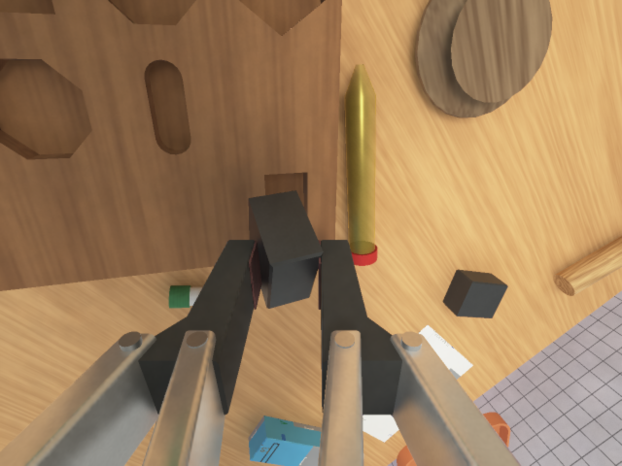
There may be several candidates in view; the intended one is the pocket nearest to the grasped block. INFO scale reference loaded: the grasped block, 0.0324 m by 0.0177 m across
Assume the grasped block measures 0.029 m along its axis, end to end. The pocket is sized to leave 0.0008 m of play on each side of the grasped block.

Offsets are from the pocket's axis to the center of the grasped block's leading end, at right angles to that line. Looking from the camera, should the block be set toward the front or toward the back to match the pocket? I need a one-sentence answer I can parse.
It should be set toward the back.
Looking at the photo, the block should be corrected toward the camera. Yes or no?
No
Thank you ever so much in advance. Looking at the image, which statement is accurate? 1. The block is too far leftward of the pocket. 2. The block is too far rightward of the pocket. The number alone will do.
1
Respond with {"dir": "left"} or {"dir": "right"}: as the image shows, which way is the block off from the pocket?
{"dir": "left"}
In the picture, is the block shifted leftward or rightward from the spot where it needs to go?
It's shifted leftward.
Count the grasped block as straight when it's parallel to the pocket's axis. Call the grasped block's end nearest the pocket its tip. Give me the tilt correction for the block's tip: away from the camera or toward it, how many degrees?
Away from the camera, 31°
